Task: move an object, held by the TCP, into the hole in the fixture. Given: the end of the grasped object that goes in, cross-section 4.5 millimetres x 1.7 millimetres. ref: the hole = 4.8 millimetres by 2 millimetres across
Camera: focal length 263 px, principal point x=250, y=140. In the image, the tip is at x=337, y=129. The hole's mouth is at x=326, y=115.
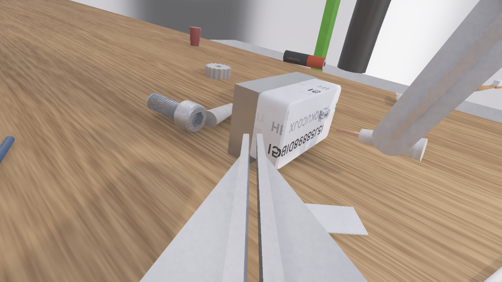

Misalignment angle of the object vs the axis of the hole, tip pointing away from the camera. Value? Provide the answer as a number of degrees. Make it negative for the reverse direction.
4
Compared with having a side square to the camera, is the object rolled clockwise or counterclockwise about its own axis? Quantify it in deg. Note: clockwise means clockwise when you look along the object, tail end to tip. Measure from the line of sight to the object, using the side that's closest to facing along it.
Unclear from this view: probably between 31 degrees clockwise and 28 degrees counterclockwise. A closer look or another angle would help.
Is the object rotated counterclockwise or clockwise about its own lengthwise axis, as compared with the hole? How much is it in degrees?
Unclear from this view: probably between 47 degrees clockwise and 12 degrees counterclockwise. I'd look again from closer, or from another side.
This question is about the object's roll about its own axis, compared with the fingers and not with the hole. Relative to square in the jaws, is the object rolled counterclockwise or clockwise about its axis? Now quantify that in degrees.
Can't tell exactly from this view: probably between 46 degrees clockwise and 13 degrees counterclockwise. I'd look again from closer, or from another side.
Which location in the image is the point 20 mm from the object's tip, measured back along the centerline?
x=374, y=138
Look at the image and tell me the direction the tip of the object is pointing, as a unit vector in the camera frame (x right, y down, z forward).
[-0.77, -0.25, 0.59]
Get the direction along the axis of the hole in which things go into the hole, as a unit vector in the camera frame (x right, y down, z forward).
[-0.77, -0.38, 0.51]
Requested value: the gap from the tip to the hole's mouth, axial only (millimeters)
8.7
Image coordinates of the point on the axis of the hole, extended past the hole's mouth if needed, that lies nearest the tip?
x=340, y=120
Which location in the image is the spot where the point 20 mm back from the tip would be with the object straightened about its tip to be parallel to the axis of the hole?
x=373, y=143
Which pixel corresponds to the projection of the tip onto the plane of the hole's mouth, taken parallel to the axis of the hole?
x=323, y=124
